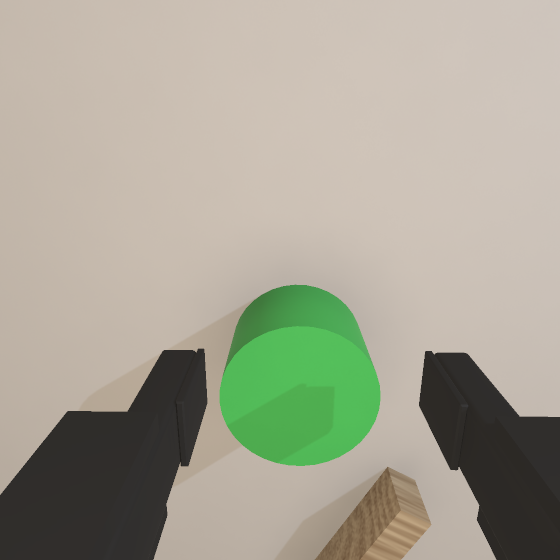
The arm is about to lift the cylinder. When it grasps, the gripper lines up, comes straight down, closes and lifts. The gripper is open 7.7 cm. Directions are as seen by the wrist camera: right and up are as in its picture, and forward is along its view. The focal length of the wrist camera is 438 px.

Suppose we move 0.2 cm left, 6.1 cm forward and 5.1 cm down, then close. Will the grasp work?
No
